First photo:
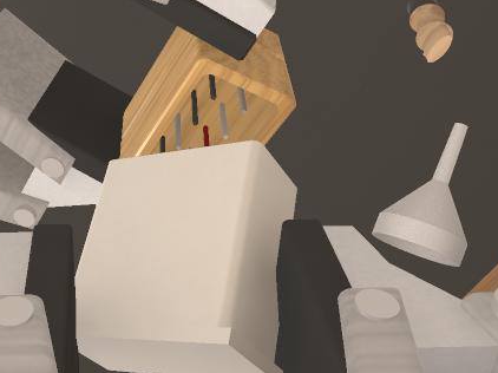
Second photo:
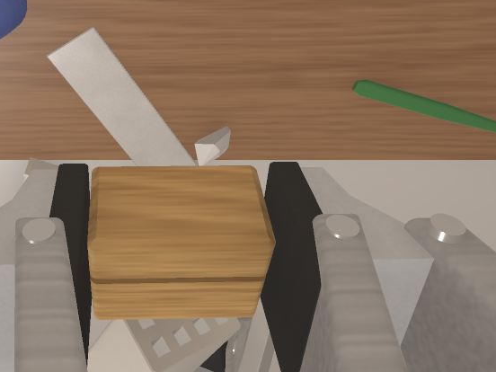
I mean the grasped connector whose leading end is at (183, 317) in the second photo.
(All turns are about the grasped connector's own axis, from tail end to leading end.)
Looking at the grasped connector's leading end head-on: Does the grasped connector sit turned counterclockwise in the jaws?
No

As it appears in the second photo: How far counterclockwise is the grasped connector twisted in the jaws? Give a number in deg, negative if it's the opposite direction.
-35

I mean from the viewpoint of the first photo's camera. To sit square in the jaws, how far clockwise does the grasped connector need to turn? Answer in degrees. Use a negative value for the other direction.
+35
